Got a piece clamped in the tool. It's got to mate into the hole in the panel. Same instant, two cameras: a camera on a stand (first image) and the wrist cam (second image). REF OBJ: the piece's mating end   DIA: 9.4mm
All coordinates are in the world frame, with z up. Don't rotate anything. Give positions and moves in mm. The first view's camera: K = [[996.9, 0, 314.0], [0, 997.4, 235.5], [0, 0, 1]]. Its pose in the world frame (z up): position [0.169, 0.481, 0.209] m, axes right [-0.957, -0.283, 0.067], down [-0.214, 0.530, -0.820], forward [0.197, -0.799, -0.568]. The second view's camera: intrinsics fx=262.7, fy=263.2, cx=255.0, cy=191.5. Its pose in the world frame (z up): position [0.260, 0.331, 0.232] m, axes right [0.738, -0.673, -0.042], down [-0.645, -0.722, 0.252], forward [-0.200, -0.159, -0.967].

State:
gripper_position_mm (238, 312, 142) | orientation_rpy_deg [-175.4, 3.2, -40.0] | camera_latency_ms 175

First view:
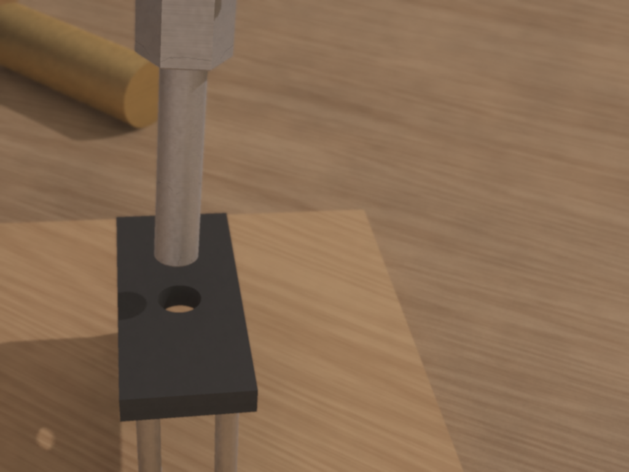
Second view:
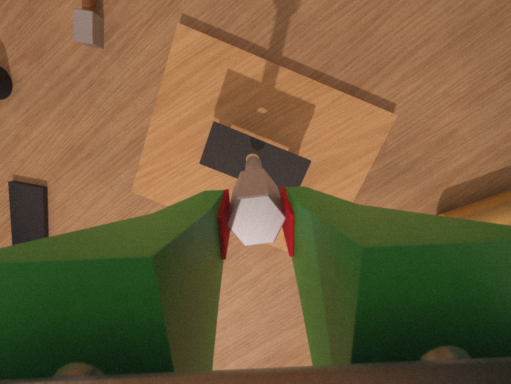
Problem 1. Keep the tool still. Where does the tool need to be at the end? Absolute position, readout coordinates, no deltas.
(238, 312, 142)
